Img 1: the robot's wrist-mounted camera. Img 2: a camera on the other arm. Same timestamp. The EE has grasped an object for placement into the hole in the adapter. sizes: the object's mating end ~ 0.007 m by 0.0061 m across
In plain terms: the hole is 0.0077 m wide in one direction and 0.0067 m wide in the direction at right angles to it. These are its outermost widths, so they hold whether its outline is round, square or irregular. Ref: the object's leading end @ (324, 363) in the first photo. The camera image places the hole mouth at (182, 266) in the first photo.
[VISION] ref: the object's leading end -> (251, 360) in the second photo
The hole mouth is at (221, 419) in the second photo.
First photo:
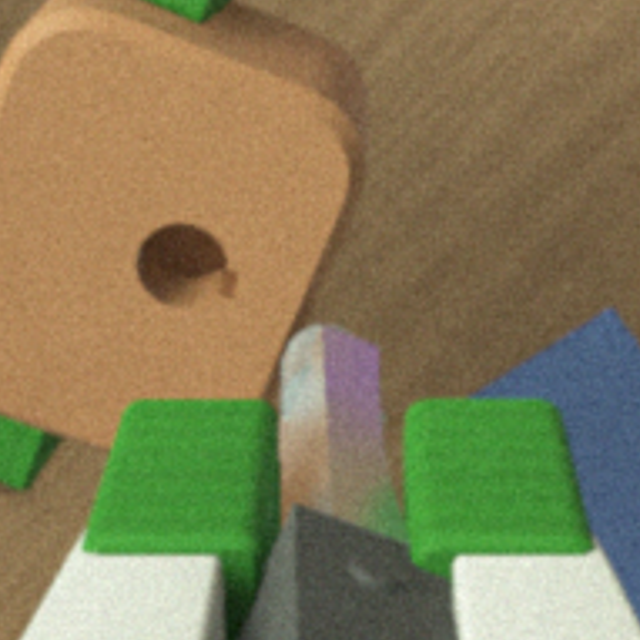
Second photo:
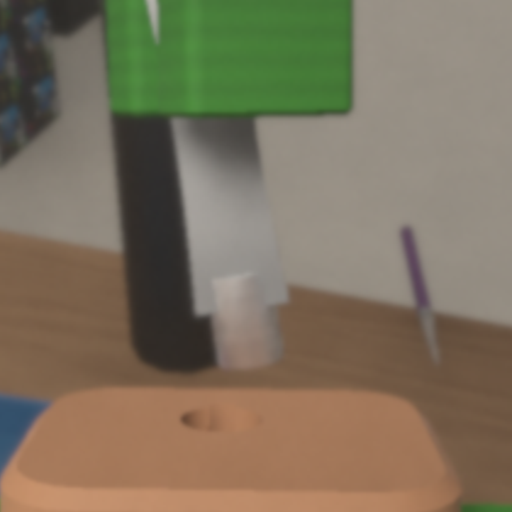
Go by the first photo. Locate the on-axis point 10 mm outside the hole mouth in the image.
(161, 327)
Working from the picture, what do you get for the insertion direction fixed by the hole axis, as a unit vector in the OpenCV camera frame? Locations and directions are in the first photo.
[0.02, -0.32, 0.95]
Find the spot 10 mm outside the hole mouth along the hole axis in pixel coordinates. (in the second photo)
(222, 298)
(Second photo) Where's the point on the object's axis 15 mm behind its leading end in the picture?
(226, 199)
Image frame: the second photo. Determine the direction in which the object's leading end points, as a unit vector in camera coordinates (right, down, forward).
[0.15, 0.97, 0.18]
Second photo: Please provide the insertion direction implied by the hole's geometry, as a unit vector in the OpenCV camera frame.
[-0.01, 0.98, 0.19]
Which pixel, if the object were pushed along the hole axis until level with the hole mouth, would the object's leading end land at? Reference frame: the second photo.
(251, 379)
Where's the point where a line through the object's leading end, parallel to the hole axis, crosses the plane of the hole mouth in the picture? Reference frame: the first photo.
(326, 352)
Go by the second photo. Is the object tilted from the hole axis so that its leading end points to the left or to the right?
Right
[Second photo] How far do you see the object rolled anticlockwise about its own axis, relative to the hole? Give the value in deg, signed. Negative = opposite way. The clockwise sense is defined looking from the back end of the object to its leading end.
-1.2
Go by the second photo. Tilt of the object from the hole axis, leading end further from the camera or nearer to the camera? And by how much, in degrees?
0.4° nearer
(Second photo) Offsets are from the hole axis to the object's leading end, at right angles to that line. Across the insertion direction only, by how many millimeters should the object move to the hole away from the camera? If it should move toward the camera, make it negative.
-12.1 mm
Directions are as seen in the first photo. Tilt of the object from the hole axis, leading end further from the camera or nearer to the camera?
Further
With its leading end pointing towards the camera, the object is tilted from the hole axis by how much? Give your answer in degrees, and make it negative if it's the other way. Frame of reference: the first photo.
-9.0
